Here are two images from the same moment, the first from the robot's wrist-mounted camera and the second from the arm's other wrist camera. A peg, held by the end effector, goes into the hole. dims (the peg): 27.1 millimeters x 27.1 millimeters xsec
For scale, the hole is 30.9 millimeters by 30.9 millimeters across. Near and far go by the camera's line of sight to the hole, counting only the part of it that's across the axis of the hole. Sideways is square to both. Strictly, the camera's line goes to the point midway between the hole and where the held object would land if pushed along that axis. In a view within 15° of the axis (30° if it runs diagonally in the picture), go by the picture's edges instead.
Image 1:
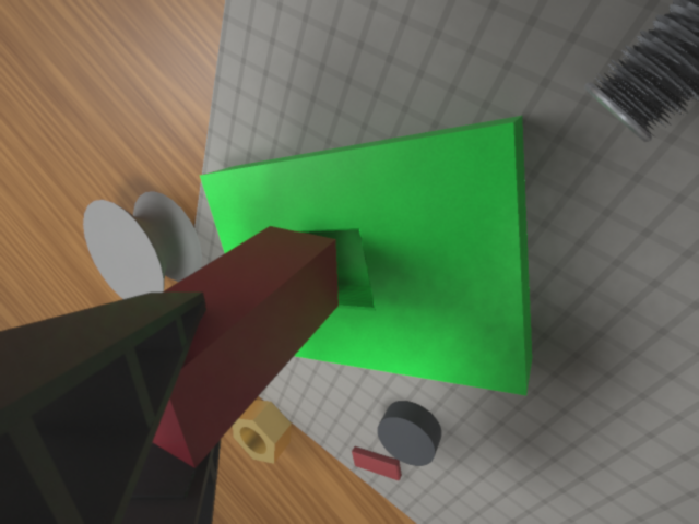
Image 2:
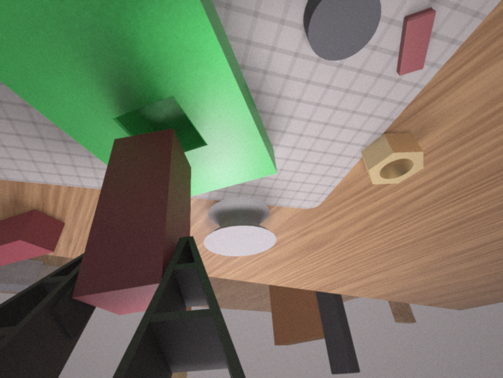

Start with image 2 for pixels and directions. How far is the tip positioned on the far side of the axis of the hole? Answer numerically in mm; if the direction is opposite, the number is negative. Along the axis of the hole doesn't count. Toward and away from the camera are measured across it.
6.9

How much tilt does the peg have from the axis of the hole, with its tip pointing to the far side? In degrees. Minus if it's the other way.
2

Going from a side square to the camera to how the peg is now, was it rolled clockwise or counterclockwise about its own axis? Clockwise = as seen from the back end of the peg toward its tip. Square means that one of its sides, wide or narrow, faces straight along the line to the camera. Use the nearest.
Counterclockwise

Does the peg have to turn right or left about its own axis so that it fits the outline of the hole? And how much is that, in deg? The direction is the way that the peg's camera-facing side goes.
Left, 13°

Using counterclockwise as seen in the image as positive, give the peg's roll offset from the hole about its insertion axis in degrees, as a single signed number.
-13

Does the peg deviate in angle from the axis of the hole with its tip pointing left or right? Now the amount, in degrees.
Left, 3°

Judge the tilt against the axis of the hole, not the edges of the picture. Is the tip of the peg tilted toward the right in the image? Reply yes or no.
no

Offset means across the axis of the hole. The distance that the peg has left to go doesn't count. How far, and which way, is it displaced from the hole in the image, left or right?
1.2 mm left

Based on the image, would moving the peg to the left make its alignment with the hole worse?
Yes
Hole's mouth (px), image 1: [330, 270]
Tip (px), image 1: [304, 266]
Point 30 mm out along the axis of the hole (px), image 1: [282, 308]
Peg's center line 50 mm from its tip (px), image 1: [200, 353]
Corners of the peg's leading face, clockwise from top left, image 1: [269, 225], [335, 239], [338, 306], [278, 288]
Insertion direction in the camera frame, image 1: [0.48, -0.39, 0.79]
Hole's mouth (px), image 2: [163, 132]
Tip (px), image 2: [156, 154]
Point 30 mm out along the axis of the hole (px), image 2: [153, 180]
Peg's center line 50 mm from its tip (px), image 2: [144, 249]
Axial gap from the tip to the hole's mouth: 9.0 mm
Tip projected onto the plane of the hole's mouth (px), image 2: [158, 141]
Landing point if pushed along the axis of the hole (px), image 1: [317, 256]

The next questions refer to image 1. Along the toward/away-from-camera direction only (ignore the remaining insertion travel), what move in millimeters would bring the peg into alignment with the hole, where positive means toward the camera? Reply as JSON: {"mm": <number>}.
{"mm": 0.8}

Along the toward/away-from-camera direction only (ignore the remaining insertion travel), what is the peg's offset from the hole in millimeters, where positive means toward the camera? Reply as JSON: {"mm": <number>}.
{"mm": -0.8}
